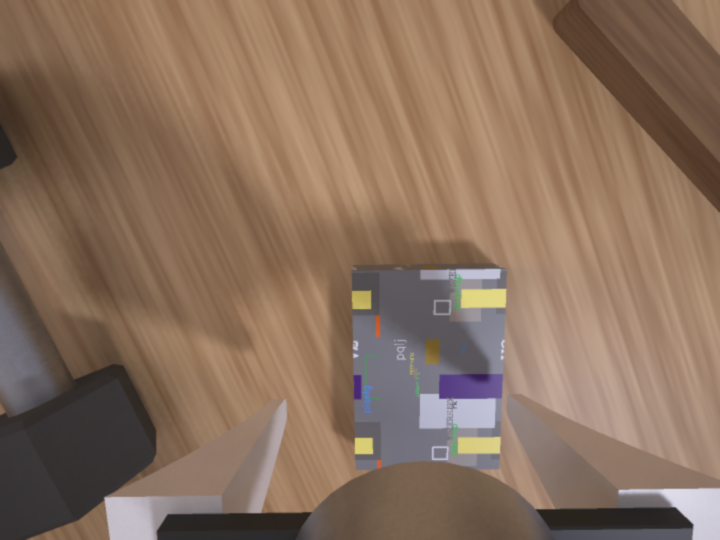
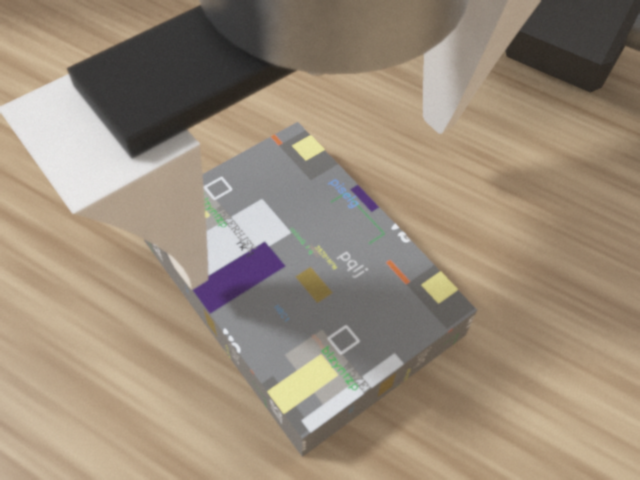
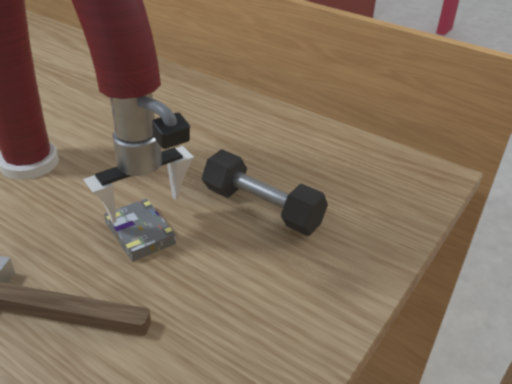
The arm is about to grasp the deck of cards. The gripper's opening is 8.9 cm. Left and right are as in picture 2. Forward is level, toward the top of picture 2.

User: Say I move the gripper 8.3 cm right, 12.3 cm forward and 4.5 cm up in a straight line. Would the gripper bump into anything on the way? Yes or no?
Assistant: Yes
